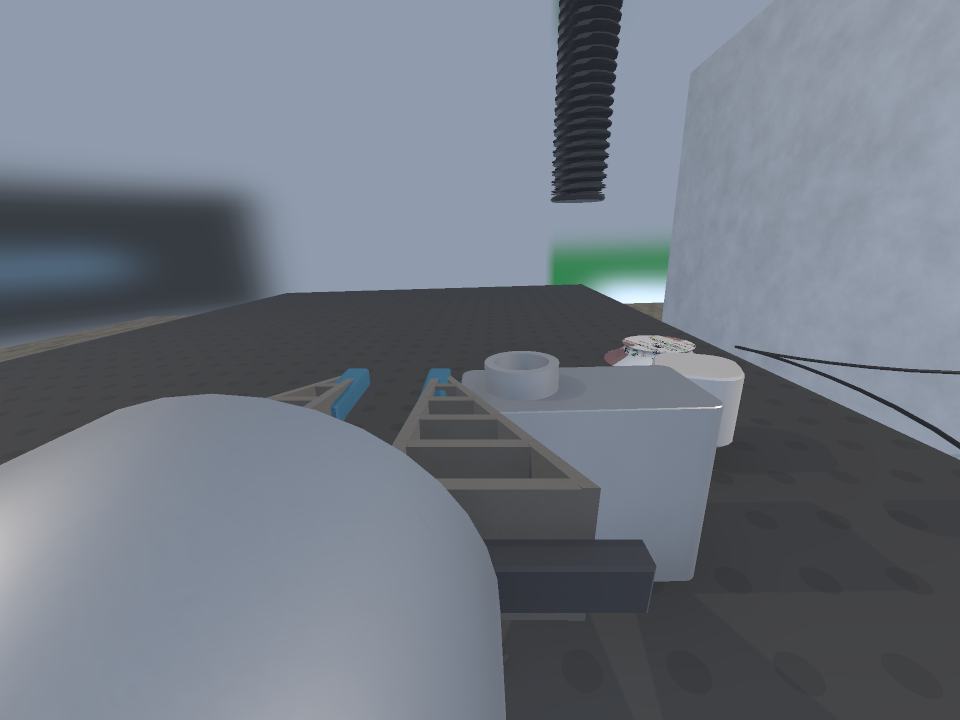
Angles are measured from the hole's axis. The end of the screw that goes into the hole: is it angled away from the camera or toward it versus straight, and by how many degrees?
Away from the camera, 2°

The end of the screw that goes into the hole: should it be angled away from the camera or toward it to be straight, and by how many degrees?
Toward the camera, 2°

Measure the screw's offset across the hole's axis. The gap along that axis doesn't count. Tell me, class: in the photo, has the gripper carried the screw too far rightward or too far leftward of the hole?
It has carried it too far rightward.

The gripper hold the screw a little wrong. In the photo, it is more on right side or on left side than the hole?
Right side

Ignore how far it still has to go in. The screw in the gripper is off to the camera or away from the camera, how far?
Away from the camera, 15.0 mm.

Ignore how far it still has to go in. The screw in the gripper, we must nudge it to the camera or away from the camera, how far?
To the camera, 15.0 mm.
